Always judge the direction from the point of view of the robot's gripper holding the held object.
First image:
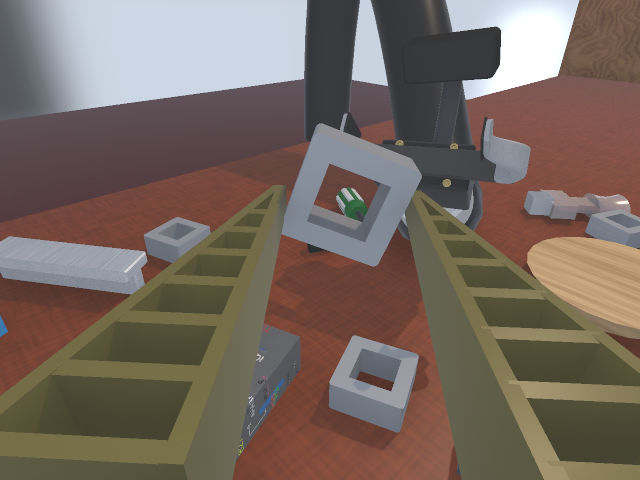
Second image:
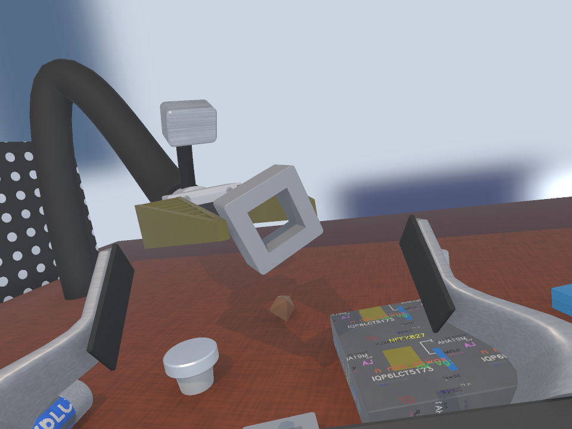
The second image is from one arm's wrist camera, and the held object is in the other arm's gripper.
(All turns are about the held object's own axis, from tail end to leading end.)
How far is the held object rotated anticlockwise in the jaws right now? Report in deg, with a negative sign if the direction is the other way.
-19
